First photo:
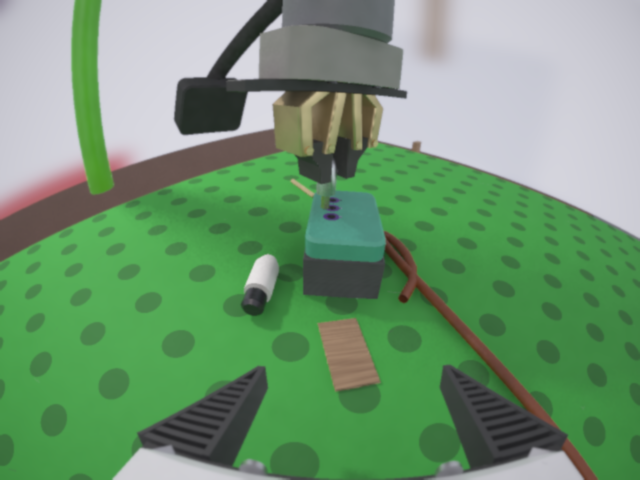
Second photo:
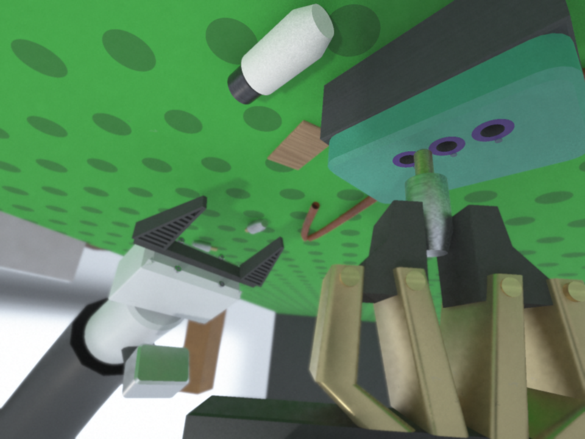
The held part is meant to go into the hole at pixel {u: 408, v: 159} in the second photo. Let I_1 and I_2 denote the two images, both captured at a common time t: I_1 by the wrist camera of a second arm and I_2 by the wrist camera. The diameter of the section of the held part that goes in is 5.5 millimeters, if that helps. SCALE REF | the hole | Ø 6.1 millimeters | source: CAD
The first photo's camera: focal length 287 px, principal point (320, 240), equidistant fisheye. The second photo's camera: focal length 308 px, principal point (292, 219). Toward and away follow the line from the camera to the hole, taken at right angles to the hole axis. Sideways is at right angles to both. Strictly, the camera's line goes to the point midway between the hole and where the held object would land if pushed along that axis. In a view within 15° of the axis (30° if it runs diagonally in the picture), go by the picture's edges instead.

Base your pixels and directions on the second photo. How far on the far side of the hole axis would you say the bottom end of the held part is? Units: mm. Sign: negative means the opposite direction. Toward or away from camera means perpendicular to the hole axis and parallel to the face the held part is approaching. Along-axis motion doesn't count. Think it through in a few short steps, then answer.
The second photo: tip at (422, 152), hole at (408, 159)
The first photo: tip at (324, 208), hole at (331, 216)
Let g be the gap along the axis, d the offset away from the second photo's camera, and s the offset to the right in the second photo
s ≈ 4.5 mm
In the second photo it looks -2.0 mm out along the axis: 0.85 g + 0.52 d - 0.01 s = -2.0
In the first photo it looks -4.6 mm across the axis (right is positive): 0.91 d + 0.42 s = -4.6
Solving: g = 2.1 mm, d = -7.1 mm
Answer: -7.1
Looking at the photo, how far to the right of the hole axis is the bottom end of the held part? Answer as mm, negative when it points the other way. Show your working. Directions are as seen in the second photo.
Tip at (422, 152), hole at (408, 159)
Gap along the axis ≈ 2.1 mm
Pushed straight in, it lands at (422, 146)
Its miss has a component of 14.5 px to the right
Scale that way ≈ 3.2 px/mm
Offset = 14.5 / 3.2 = 4.5 mm
Answer: 4.5
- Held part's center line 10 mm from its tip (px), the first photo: (325, 194)
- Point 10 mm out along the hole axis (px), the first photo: (332, 202)
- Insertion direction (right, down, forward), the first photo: [-0.03, 0.85, 0.53]
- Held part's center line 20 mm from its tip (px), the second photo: (428, 209)
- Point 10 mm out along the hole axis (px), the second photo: (409, 185)
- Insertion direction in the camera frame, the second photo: [0.10, -0.93, 0.35]
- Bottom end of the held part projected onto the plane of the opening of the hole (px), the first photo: (324, 211)
